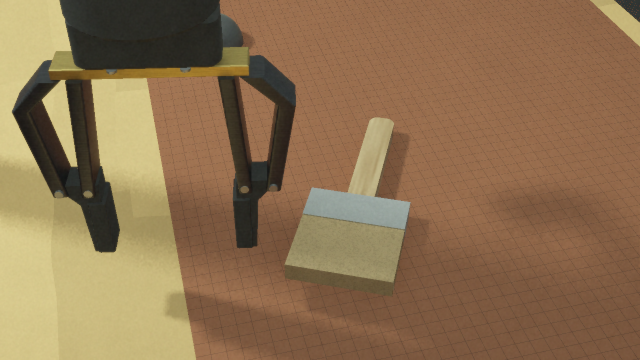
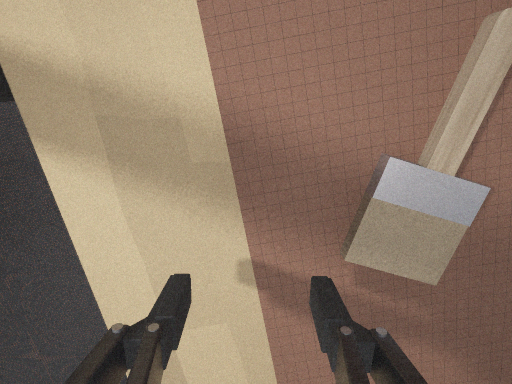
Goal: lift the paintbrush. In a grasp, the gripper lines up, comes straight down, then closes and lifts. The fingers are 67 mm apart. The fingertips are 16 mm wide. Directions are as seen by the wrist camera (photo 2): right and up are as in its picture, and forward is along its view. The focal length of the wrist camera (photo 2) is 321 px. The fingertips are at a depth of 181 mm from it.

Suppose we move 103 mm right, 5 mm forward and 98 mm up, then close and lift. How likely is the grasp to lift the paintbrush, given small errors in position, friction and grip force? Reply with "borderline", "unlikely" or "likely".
likely
